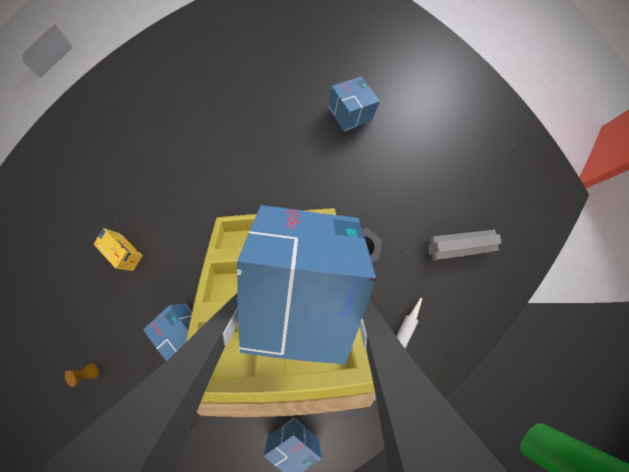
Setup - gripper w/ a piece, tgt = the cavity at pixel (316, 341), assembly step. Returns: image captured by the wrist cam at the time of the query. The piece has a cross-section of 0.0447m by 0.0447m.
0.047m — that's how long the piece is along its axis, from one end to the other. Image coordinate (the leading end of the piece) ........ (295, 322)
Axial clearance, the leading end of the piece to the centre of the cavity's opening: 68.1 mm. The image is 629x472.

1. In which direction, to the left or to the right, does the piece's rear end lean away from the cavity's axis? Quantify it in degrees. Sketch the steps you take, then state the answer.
Leading end at (295, 322)
30 mm back along its center line: (303, 272)
If it were straight, that would be at (290, 280)
The difference has a component of 13.1 px to the right
At about 2.48 px/mm, that's 13.1 / 2.48 = 5.3 mm
Its rear end leans asin(5.3 / 30) = 10° that way, so its leading end points to the left
So: 10° right
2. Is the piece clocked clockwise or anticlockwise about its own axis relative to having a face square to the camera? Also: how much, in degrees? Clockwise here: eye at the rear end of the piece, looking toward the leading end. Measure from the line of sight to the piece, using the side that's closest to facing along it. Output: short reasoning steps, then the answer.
Across its leading end, its midline runs from (248, 316) to (341, 327)
Square to the camera, that would run from (249, 314) to (342, 328)
So it's rolled about 3° anticlockwise
So: 3° anticlockwise
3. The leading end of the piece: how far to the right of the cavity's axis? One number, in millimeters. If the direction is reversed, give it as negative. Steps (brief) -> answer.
Leading end at (295, 322), cavity at (316, 341)
Gap along the axis ≈ 68.1 mm
Pushed straight in, it lands at (302, 378)
Its miss has a component of 16.0 px to the left
Scale that way ≈ 1.45 px/mm
Offset = 16.0 / 1.45 = 11.0 mm
So: -11.0
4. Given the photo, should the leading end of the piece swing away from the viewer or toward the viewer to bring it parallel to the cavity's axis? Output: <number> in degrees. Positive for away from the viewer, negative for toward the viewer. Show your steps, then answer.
If it were straight, the piece would be seen about 34° from end-on
It's seen about 44° from end-on
Its rear end leans 44 - 34 = 10° away from the viewer, so its leading end points toward the viewer
So: 10
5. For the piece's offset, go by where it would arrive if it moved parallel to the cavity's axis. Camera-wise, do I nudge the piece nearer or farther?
farther
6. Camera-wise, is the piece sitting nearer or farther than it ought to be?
nearer
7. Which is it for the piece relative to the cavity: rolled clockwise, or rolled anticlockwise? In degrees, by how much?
6° clockwise
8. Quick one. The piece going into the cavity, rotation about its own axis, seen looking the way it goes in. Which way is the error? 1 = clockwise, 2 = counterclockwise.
1
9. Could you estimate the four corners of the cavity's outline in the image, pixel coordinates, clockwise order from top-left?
(282, 317), (343, 311), (354, 366), (284, 373)
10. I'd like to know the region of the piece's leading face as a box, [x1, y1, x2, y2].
[239, 286, 345, 364]
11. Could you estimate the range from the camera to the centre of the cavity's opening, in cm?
21.1 cm
